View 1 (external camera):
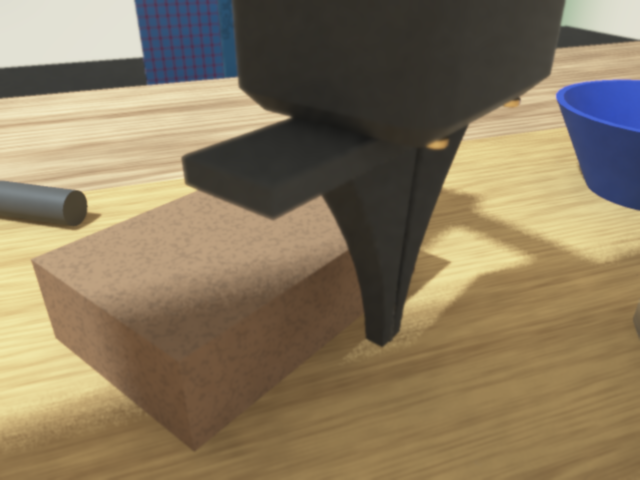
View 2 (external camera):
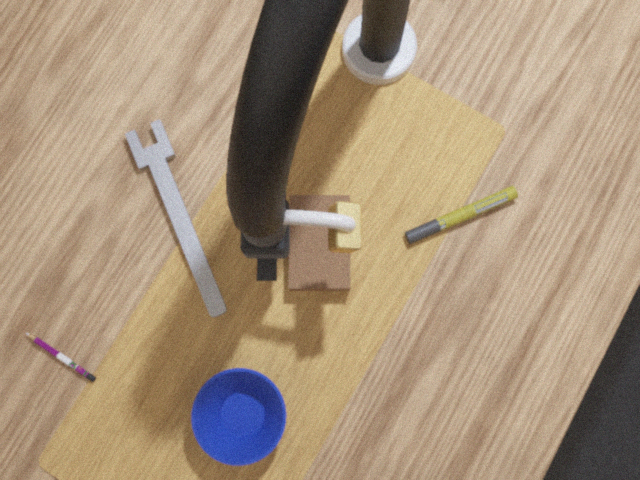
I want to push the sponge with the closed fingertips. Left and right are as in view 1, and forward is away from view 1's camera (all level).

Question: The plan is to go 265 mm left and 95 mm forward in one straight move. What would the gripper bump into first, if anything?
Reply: The sponge
